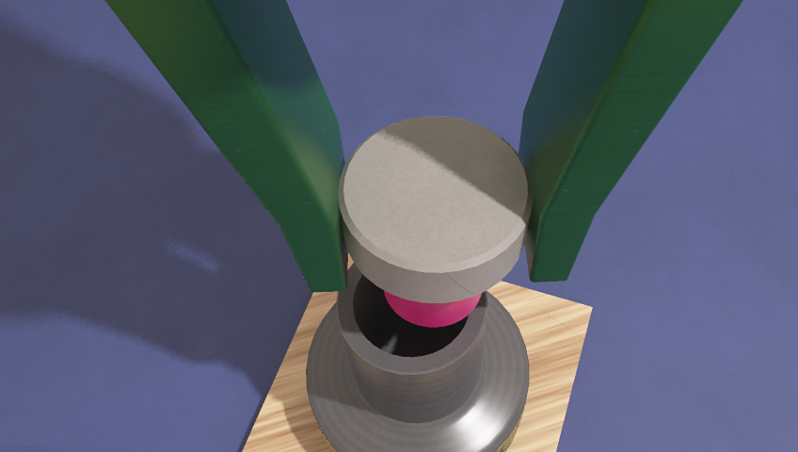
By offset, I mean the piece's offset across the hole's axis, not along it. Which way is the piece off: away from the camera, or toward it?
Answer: away
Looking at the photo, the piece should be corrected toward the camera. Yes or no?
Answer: Yes
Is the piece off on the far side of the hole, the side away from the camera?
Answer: Yes
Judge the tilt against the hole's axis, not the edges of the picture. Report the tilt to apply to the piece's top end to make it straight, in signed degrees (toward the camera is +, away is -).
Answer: +3°
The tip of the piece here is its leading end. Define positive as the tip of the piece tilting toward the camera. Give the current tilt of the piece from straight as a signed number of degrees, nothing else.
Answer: 3
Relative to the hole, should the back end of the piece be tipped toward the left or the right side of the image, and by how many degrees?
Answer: Toward the left side, 2 degrees
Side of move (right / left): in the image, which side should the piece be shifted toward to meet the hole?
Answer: Left
